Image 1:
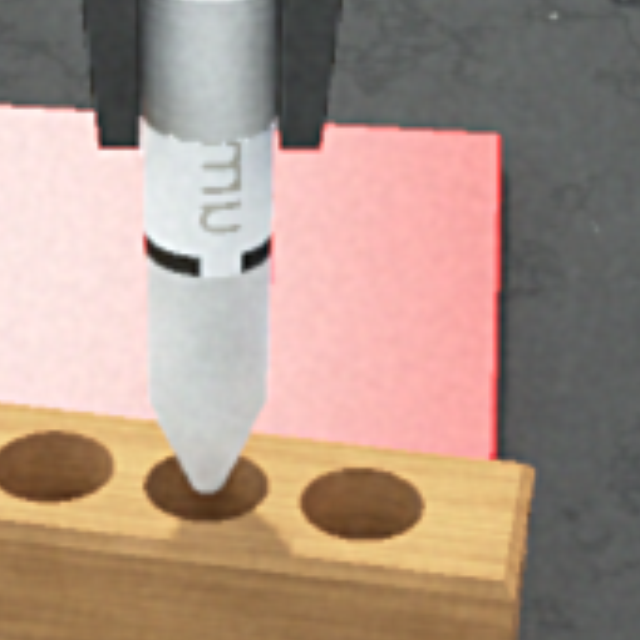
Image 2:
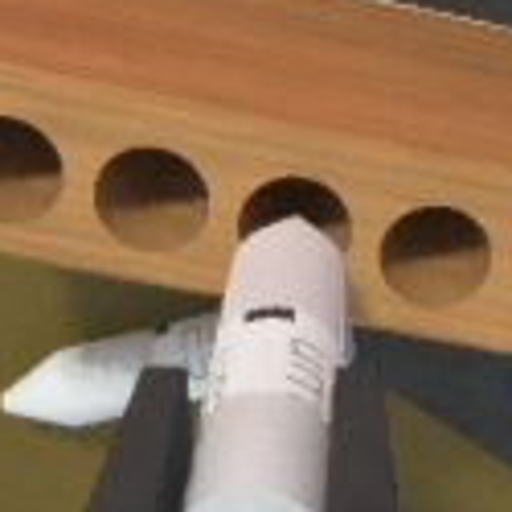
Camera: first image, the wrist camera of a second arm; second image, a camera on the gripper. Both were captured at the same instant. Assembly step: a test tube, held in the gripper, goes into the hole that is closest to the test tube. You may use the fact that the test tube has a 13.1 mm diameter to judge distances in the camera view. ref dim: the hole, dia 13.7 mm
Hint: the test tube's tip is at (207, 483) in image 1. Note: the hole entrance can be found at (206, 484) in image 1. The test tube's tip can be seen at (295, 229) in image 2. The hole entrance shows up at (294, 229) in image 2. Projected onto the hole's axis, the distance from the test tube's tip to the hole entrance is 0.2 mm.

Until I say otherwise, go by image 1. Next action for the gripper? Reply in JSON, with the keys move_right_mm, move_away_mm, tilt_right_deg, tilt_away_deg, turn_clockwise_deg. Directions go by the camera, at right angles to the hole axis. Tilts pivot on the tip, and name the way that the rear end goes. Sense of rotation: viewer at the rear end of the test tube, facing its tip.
{"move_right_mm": -0.1, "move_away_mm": 0.0, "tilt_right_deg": 0, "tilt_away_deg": 0, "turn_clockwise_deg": 0}
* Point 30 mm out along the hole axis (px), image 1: (209, 248)
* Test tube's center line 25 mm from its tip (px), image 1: (208, 288)
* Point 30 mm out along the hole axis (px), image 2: (278, 363)
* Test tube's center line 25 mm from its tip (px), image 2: (281, 337)
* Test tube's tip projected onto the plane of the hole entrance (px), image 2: (295, 228)
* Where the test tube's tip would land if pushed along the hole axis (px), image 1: (207, 484)
